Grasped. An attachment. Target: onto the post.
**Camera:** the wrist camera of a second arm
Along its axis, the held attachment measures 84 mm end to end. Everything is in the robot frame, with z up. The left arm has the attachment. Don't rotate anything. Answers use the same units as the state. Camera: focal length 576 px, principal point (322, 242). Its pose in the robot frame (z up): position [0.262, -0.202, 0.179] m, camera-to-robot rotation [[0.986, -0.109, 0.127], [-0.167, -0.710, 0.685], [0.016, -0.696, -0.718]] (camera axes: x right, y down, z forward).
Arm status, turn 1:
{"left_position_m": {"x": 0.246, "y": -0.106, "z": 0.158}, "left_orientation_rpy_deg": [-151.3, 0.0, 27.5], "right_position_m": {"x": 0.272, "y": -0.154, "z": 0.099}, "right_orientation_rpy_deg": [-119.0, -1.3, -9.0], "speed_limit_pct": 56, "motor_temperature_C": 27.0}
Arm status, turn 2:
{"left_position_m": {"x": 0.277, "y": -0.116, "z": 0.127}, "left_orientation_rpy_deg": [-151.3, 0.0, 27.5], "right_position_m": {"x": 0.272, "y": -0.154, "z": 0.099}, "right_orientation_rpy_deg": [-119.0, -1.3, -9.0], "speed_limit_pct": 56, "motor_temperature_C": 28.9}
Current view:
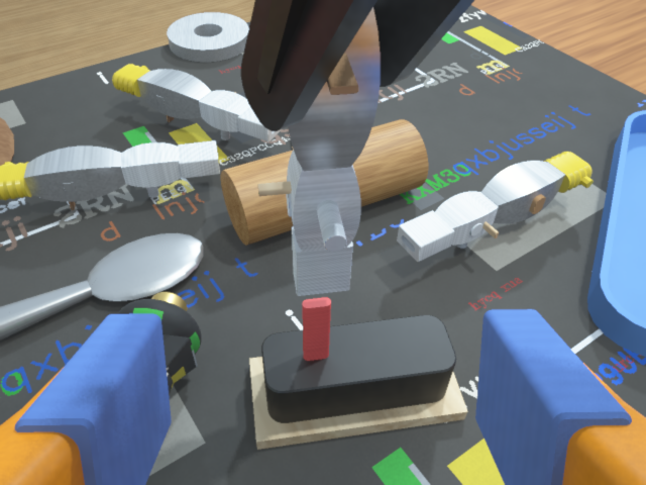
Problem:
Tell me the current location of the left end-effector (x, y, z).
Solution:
{"x": 0.277, "y": -0.116, "z": 0.127}
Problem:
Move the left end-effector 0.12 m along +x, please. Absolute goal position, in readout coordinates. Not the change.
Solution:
{"x": 0.397, "y": -0.116, "z": 0.127}
